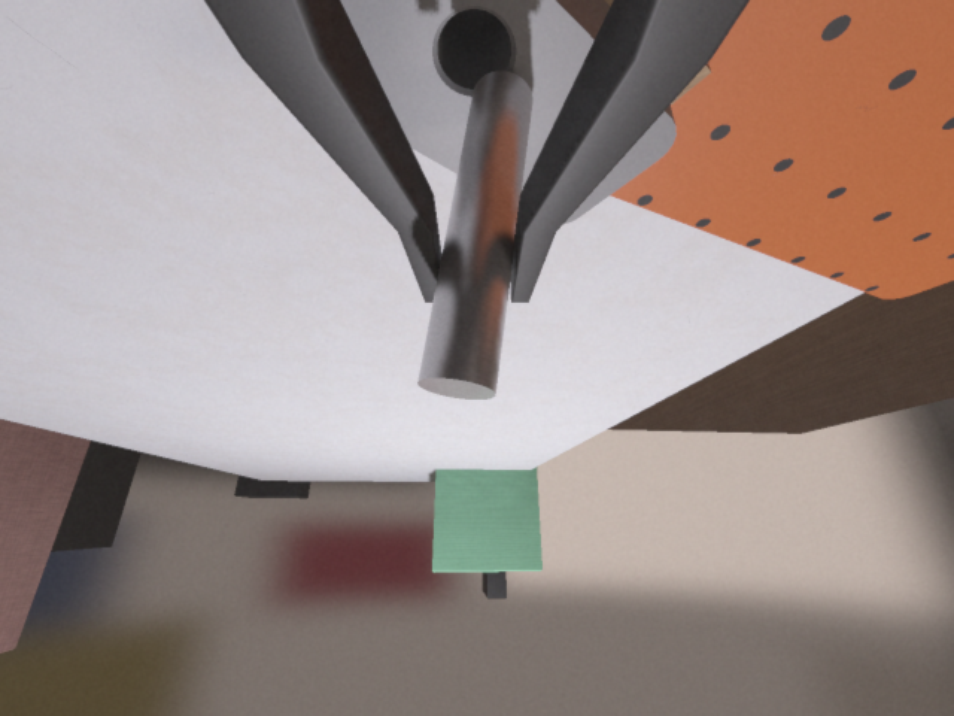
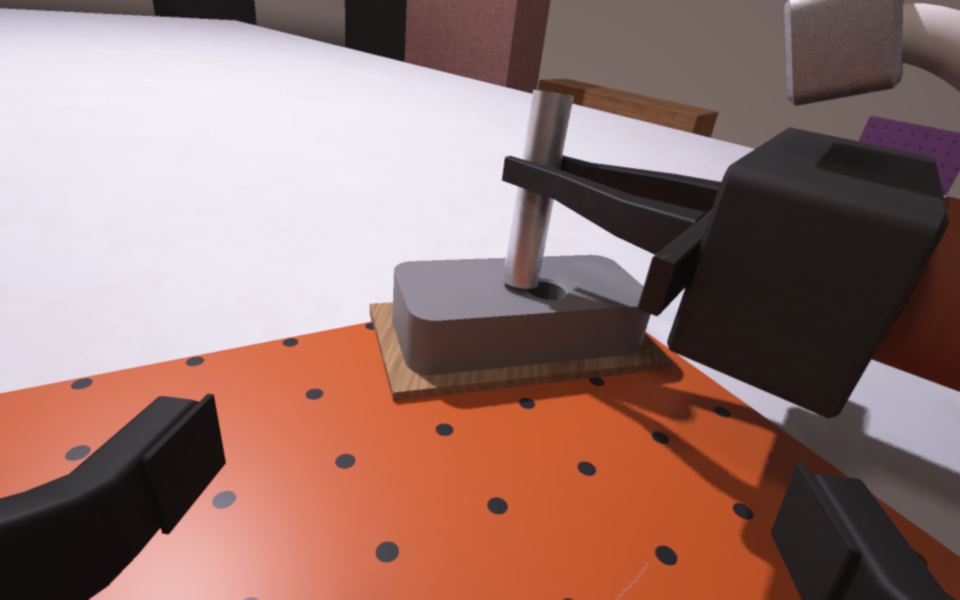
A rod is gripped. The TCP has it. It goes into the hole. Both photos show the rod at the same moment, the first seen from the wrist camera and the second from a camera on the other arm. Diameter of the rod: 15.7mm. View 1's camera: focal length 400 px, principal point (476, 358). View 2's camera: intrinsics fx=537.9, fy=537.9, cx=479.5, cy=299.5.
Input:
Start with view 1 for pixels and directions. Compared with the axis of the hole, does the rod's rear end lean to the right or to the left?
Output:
left
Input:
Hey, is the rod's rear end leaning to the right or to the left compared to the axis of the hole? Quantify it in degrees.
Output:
left, 8.0°
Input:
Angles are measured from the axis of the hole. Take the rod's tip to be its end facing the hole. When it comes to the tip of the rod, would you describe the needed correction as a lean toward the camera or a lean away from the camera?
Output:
Away
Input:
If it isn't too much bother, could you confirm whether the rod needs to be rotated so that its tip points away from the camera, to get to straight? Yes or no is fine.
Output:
Yes
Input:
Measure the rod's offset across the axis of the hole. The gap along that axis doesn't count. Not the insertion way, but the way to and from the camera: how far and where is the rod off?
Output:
10 mm too far from the camera
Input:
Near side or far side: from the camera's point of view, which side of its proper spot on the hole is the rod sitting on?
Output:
Far side
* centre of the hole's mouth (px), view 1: (474, 55)
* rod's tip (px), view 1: (502, 101)
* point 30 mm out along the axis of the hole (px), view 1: (474, 147)
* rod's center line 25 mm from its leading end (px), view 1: (490, 178)
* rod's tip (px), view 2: (520, 282)
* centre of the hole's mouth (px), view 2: (546, 288)
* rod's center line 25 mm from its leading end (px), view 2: (530, 225)
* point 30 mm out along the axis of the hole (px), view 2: (559, 224)
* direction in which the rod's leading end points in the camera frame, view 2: [-0.14, 0.92, 0.36]
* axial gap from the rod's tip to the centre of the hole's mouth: 2 mm
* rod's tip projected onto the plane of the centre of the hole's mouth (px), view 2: (519, 286)
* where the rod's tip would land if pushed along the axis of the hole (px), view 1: (502, 95)
